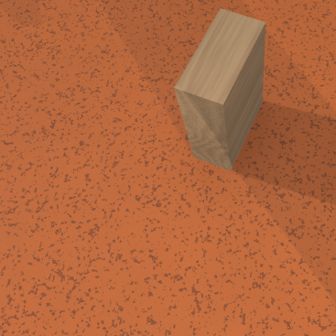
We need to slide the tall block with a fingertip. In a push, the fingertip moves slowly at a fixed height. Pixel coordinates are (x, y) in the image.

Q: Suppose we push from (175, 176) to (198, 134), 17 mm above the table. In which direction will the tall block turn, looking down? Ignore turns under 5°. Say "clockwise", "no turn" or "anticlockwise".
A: clockwise
